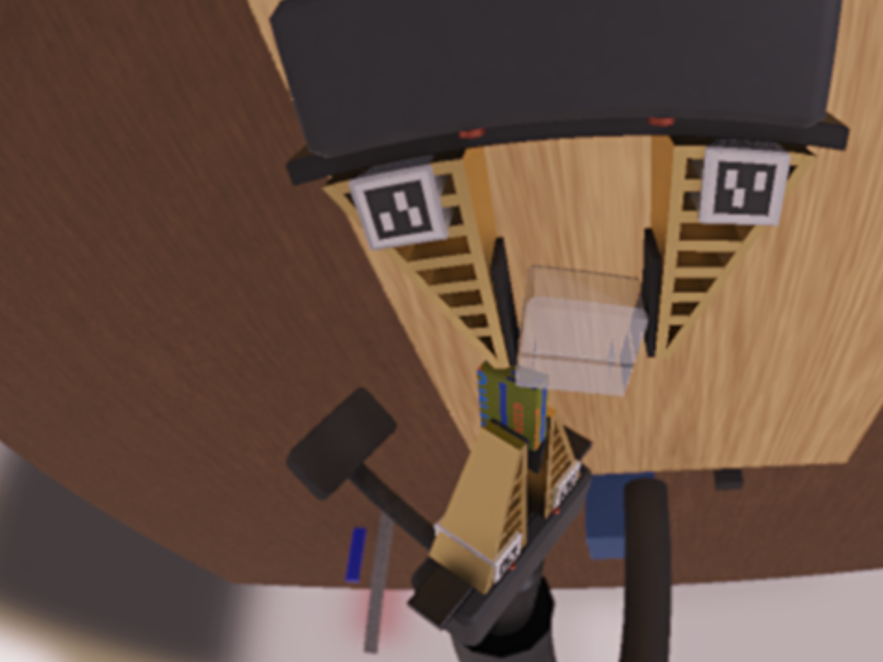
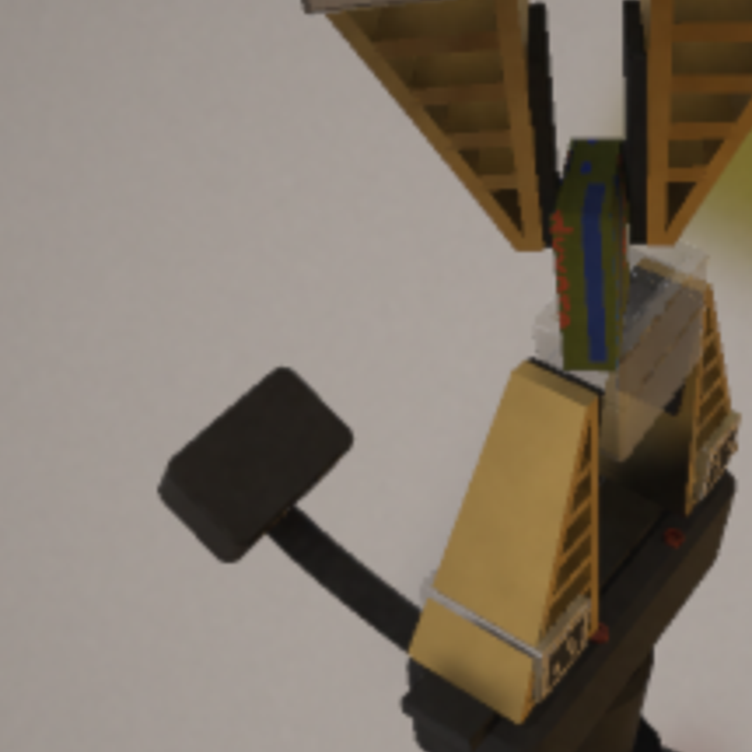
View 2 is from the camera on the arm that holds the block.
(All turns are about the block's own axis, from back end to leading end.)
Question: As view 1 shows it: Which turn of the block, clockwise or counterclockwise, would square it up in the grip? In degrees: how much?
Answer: Clockwise, 7°
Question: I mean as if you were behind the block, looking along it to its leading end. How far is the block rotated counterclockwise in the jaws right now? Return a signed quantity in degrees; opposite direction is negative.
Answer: -7
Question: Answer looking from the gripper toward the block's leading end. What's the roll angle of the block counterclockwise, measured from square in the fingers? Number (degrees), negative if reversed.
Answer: -7
